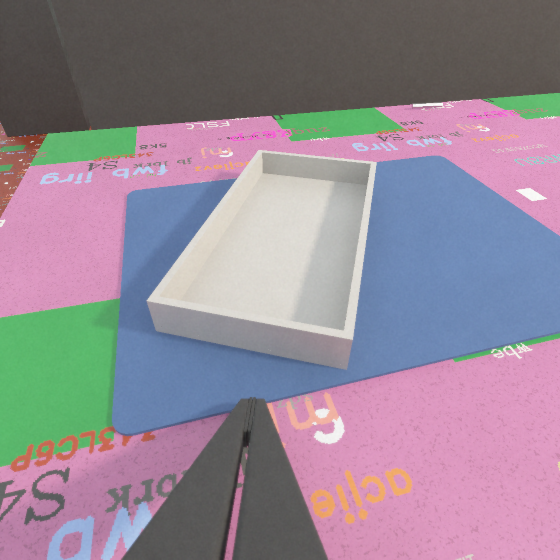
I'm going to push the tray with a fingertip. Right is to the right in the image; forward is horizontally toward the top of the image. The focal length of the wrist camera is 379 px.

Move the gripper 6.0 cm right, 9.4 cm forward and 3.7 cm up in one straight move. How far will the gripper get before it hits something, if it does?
About 3.0 cm

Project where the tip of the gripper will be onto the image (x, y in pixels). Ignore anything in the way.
[375, 201]

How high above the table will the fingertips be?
4.1 cm

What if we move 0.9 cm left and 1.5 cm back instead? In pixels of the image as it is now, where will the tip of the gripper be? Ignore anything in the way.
[224, 441]
